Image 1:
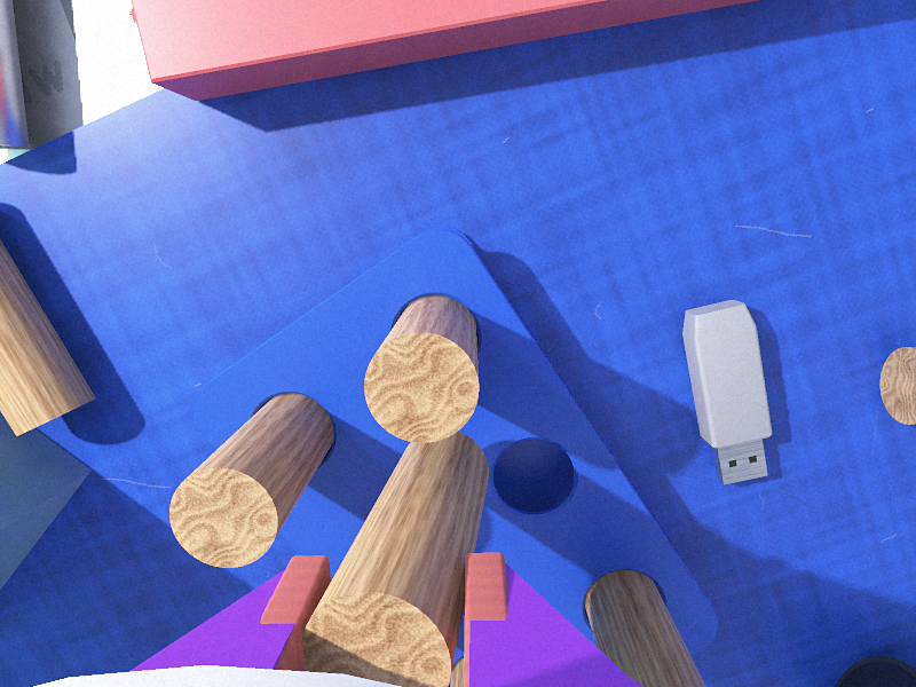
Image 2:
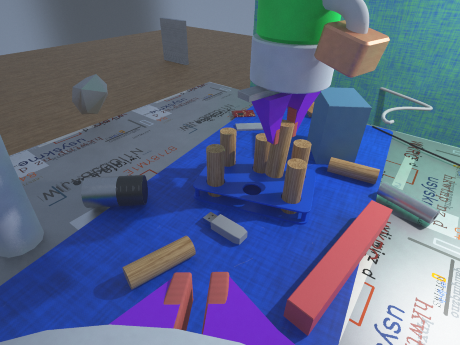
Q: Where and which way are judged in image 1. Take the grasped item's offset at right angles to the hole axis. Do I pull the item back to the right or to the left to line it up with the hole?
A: right
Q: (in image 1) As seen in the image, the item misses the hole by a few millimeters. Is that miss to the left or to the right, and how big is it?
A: To the left, 20.6 mm
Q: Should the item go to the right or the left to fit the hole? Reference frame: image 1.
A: It should go to the right.
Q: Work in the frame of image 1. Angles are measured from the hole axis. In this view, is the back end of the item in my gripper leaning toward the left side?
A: Yes
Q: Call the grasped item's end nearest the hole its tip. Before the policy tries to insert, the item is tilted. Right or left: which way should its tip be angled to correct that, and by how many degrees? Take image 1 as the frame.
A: Left, 6 degrees
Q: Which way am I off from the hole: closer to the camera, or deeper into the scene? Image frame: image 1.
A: Closer to the camera.
